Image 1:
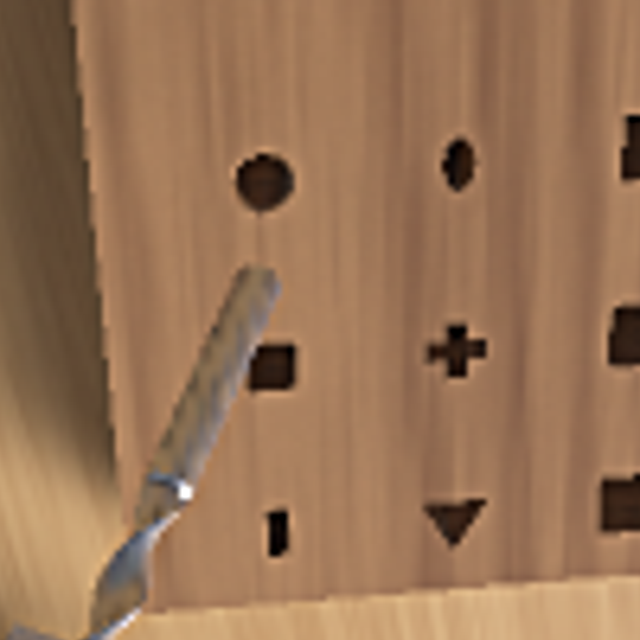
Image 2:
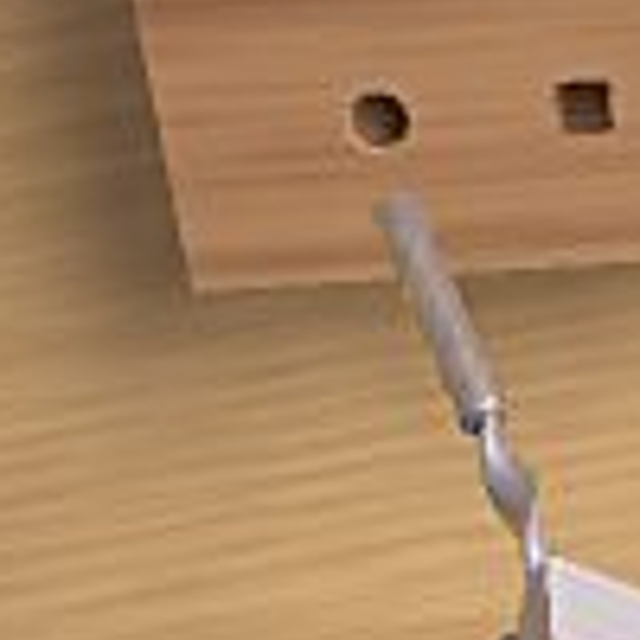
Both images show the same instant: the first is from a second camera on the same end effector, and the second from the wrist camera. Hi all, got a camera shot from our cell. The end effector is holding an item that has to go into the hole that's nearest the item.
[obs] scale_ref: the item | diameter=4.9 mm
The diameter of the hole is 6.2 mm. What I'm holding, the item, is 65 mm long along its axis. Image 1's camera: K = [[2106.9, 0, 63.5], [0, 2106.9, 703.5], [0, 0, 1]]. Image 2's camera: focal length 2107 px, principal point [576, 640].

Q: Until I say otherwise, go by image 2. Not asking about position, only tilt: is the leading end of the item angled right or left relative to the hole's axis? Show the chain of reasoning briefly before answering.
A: Leading end at [394, 205]
30 mm back along its center line: [487, 427]
If it were straight, that would be at [370, 347]
The difference has a component of 133.8 px right
At about 10.78 px/mm, that's 133.8 / 10.78 = 12.4 mm
Its rear end leans asin(12.4 / 30) = 24° that way, so its leading end points left
So: left
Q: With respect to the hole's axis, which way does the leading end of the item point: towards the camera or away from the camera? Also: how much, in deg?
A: towards, 18°
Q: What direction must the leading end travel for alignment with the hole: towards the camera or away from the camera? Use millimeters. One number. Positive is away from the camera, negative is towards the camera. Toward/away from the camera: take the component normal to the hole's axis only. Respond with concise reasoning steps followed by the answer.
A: Image 2: leading end at [394, 205], hole at [378, 122]
Image 1: leading end at [260, 279], hole at [262, 182]
Let g be the gap along the axis, d the offset away from image 2's camera, and s the offset to the right in image 2
s ≈ 3.2 mm
In image 2 it looks 7.7 mm out along the axis: 0.4 g + 0.92 d - 0.02 s = 7.7
In image 1 it looks 9.4 mm out along the axis: 0.39 g - 0.38 d + 0.84 s = 9.4
Solving: g = 17.9 mm, d = 0.7 mm
So: -0.7
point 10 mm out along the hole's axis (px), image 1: [269, 220]
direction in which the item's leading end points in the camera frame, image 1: [0.36, -0.80, 0.49]
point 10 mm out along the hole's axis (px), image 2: [370, 160]
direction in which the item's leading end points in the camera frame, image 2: [-0.34, -0.81, 0.49]
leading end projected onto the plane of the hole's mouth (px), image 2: [406, 135]
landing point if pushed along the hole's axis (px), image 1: [248, 208]
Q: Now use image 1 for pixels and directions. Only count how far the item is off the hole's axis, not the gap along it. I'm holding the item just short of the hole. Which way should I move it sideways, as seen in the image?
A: Right.
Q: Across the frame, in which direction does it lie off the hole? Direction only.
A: left
